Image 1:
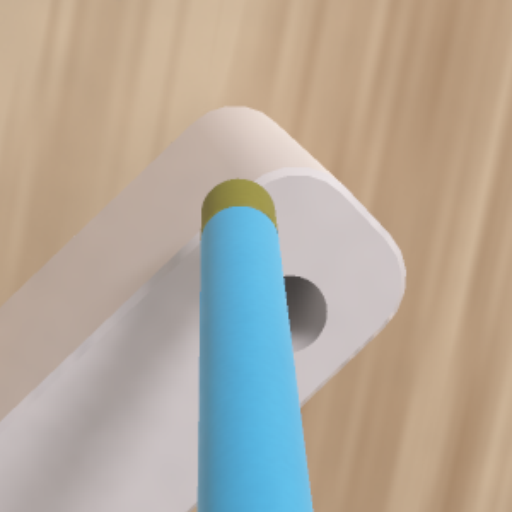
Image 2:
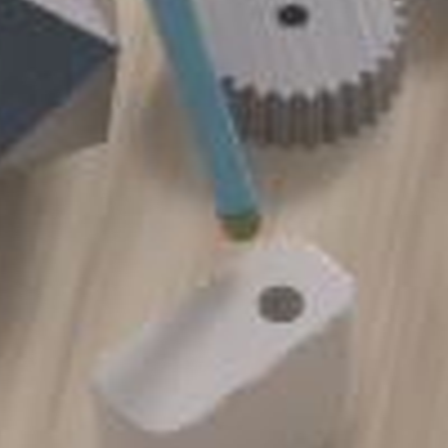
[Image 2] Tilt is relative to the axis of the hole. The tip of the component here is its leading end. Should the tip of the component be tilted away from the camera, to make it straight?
No

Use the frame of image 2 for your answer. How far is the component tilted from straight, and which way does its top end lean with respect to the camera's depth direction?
4 degrees, top end toward the camera

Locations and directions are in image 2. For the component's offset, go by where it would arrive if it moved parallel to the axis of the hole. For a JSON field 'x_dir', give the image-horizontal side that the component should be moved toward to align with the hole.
right

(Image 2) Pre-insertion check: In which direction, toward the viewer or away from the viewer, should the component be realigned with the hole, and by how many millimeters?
Toward the viewer, 14.2 mm

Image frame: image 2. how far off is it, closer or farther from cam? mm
farther, 14.2 mm

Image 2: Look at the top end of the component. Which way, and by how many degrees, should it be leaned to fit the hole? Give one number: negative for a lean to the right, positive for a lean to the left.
-10°

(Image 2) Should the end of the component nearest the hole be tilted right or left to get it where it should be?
left

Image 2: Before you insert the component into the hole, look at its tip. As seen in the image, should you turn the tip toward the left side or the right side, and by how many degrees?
The left side, 10 degrees
